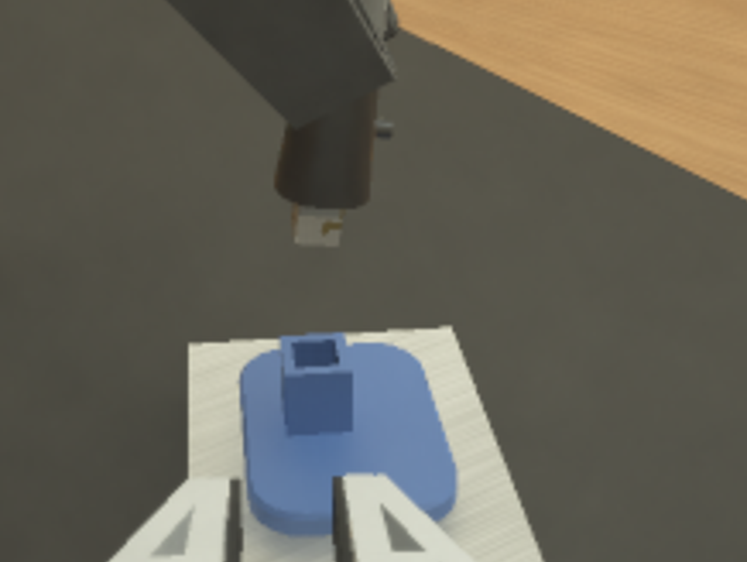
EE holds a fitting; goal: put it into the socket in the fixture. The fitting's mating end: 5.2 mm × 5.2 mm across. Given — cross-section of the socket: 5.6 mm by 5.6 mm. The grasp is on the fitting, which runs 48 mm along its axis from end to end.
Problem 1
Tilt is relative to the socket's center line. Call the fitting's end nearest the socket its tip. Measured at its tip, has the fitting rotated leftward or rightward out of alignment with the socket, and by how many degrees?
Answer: Leftward, 9°

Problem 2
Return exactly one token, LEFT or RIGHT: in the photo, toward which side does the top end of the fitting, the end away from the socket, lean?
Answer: RIGHT

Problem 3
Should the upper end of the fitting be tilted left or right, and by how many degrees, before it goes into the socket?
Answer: Left, 9 degrees
